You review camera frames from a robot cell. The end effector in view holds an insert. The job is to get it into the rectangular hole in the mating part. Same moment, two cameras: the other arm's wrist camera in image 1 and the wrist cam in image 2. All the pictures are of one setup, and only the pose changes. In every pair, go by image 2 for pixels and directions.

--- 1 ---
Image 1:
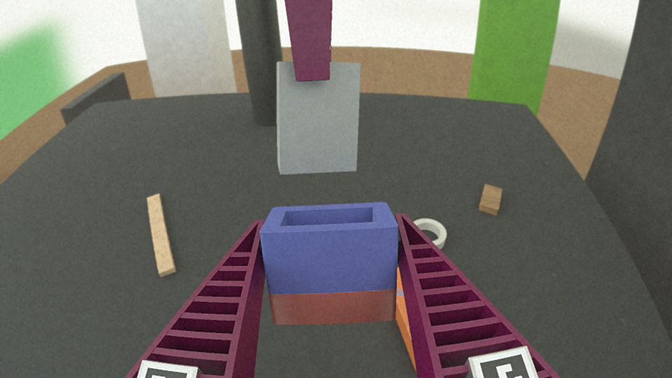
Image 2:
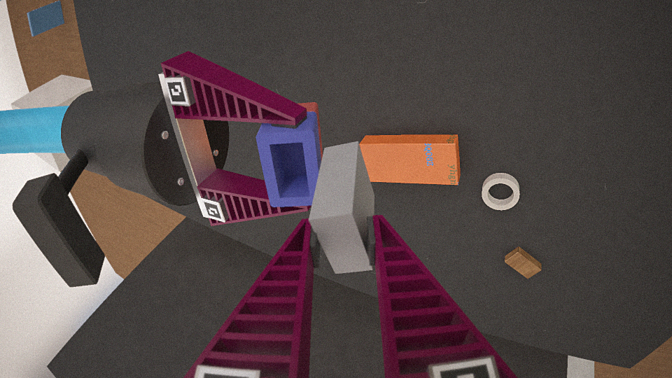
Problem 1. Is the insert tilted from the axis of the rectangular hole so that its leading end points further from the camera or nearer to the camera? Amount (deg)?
5° nearer
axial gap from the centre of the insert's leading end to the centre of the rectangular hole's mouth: 12.3 mm

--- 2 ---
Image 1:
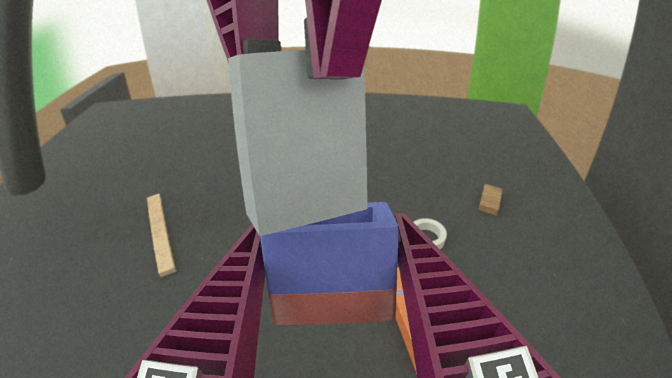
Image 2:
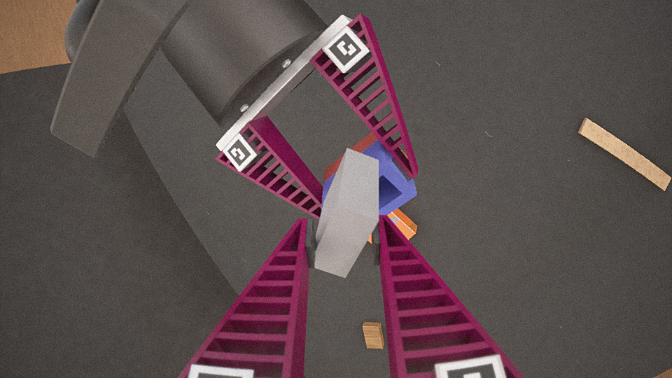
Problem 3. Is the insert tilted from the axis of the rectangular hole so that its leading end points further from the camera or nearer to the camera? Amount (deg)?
5° further
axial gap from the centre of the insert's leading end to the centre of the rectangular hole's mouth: 8.8 mm

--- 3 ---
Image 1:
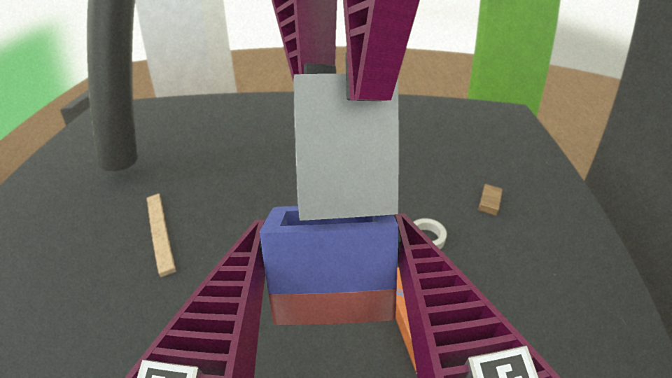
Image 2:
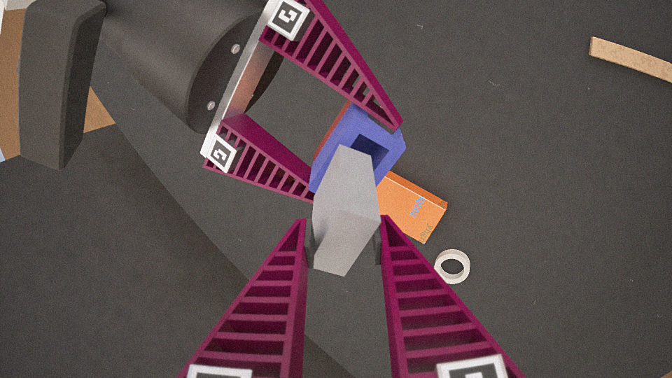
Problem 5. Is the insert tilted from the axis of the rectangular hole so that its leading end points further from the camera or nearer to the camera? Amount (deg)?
2° nearer
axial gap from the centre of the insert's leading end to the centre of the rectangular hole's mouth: 3.1 mm
